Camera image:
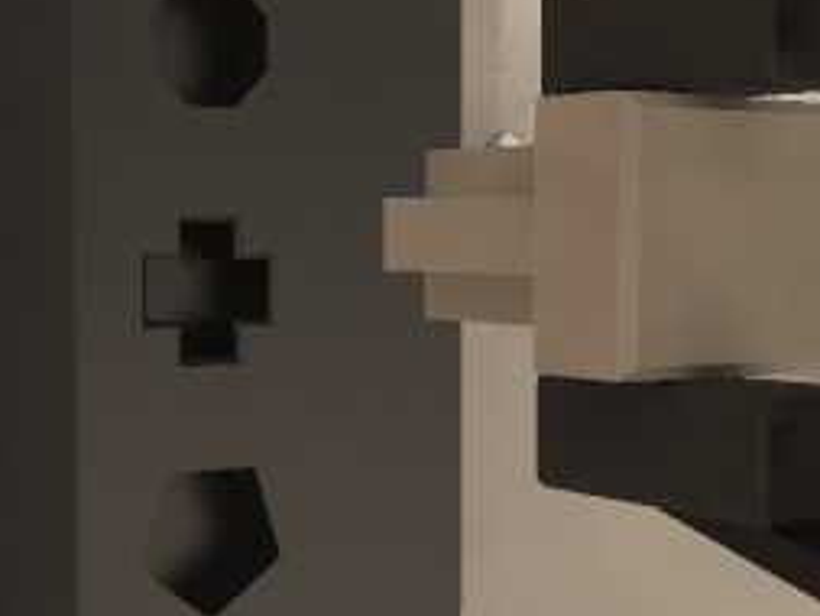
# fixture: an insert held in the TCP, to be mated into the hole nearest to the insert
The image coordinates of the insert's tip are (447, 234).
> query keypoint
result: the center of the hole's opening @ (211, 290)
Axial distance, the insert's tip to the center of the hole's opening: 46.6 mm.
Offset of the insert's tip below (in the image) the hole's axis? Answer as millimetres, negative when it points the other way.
-5
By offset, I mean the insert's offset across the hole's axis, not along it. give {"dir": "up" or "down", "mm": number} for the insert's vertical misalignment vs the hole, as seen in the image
{"dir": "up", "mm": 5}
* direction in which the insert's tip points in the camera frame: [-0.55, -0.04, 0.84]
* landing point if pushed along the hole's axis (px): (191, 239)
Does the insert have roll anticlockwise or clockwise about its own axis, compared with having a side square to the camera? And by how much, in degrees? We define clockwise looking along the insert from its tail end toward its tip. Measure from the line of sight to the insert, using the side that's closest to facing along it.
0 degrees
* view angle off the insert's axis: 34 degrees
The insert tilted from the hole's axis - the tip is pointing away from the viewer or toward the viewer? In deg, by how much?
0 degrees
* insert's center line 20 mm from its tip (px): (599, 236)
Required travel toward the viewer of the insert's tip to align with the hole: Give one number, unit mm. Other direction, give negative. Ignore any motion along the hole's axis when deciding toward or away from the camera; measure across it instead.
-2
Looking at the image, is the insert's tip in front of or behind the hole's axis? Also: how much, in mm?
in front, 2 mm
